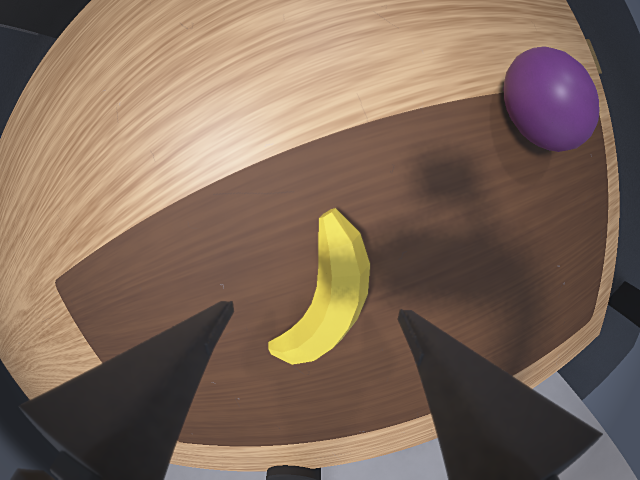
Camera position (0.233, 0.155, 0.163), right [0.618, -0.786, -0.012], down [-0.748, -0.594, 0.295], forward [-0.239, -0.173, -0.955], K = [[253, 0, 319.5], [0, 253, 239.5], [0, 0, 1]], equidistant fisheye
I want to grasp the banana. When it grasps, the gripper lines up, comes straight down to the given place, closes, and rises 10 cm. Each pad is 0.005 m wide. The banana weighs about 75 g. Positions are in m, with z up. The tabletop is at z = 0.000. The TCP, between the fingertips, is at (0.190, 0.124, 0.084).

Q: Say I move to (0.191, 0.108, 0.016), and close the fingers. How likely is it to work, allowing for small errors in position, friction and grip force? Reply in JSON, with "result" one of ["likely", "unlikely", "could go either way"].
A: {"result": "could go either way"}
